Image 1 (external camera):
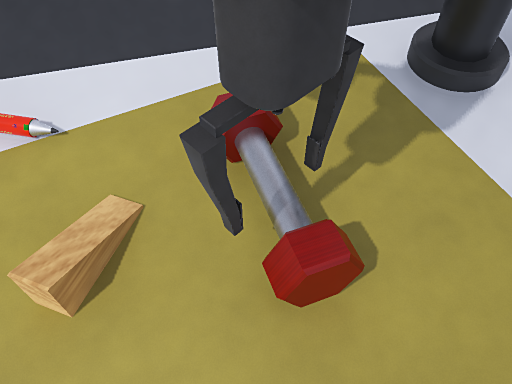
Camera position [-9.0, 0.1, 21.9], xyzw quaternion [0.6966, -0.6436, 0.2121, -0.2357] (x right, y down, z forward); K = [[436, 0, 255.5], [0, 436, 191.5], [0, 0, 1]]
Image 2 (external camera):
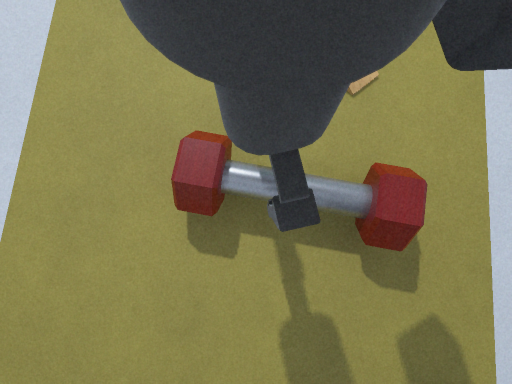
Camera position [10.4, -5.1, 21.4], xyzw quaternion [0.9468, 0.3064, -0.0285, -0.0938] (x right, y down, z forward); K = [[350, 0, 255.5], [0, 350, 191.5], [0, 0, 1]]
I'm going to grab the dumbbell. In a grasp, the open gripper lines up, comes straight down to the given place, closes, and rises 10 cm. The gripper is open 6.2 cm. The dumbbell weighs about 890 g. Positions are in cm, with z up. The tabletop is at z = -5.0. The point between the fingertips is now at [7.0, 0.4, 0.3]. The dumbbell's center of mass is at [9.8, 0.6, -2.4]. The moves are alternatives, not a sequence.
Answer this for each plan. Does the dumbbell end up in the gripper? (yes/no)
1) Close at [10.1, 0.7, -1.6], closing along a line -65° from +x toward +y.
no
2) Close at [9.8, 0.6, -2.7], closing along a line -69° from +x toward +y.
yes
